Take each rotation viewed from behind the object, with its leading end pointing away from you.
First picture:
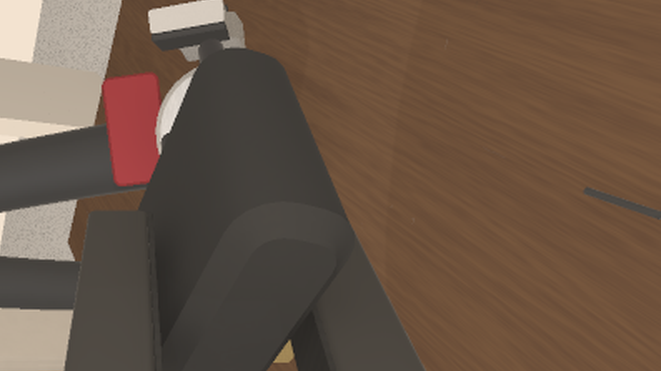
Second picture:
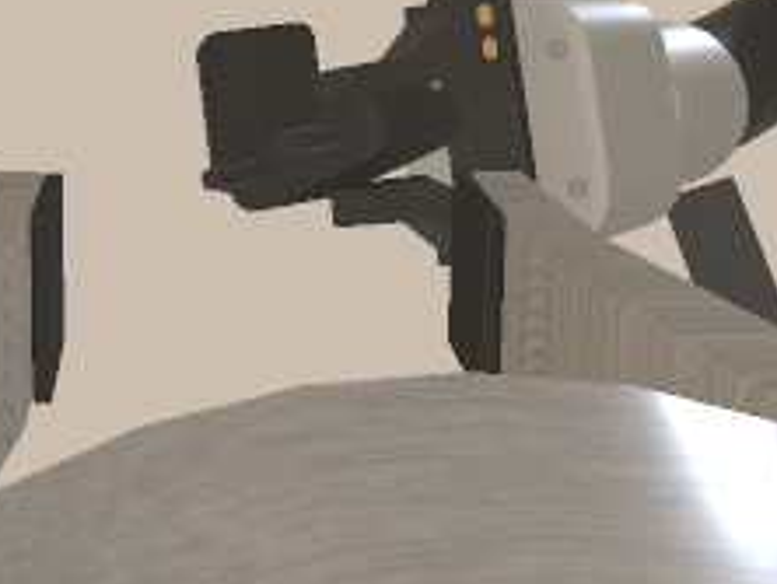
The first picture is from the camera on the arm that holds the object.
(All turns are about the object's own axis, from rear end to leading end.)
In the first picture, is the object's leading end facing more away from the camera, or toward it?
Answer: away
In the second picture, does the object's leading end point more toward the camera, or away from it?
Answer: toward
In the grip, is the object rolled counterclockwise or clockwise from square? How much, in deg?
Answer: clockwise, 16°
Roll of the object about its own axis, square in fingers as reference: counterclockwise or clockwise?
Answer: clockwise
